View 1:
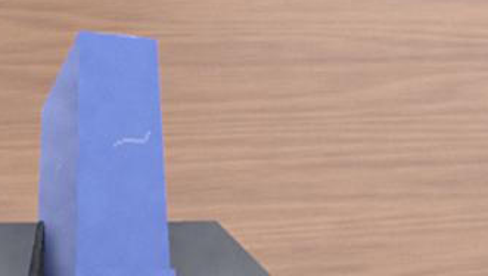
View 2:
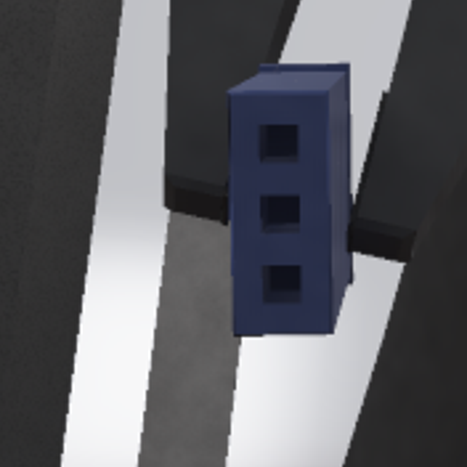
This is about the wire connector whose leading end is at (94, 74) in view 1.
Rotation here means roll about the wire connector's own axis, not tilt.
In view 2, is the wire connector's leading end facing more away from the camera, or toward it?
Toward

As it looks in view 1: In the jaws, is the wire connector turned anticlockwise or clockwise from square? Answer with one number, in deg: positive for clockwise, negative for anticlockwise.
14

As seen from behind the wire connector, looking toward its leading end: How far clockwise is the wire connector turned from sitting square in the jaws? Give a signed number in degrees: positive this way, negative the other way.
14
